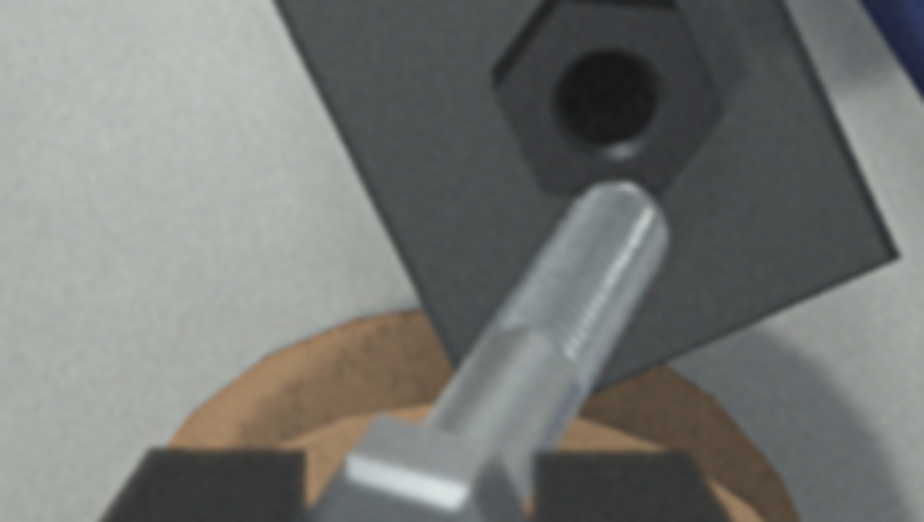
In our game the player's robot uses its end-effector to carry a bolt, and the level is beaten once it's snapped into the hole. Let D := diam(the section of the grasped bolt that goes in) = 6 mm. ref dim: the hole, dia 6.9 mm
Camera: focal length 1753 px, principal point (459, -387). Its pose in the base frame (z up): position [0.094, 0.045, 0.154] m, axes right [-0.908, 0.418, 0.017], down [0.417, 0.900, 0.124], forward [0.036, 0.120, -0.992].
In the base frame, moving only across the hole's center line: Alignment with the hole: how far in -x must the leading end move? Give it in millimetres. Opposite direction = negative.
+1.1
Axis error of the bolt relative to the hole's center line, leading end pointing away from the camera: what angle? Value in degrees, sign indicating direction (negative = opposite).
+7
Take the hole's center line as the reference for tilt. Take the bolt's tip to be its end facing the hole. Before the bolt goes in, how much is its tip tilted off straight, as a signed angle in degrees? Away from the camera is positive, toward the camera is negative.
+7°
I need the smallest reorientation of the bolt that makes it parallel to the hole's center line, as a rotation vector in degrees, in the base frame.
[-10, -19, 0]
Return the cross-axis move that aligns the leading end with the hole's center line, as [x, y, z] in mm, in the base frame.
[-1.1, 0.2, 0.0]
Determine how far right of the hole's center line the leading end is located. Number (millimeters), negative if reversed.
-1.2
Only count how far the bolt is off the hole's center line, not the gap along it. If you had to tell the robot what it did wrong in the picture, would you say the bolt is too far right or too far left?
I'd say it's too far left.
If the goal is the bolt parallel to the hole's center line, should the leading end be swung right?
no
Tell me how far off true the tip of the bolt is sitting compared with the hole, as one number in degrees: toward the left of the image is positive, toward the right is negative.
-21°
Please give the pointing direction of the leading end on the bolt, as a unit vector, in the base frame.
[-0.32, 0.17, -0.93]
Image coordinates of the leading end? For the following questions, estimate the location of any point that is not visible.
(621, 228)
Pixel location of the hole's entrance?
(609, 103)
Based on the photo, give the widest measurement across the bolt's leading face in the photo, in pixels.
100 px
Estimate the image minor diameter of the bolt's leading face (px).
86 px
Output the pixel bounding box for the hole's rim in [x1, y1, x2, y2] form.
[560, 56, 658, 150]
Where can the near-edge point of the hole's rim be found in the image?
(598, 57)
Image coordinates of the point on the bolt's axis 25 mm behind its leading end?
(478, 454)
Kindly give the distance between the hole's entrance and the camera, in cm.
12.8 cm
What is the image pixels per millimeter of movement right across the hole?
14.3
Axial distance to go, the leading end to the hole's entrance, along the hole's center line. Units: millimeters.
17.8 mm
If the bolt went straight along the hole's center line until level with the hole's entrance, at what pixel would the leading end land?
(593, 108)
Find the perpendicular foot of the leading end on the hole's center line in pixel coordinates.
(640, 223)
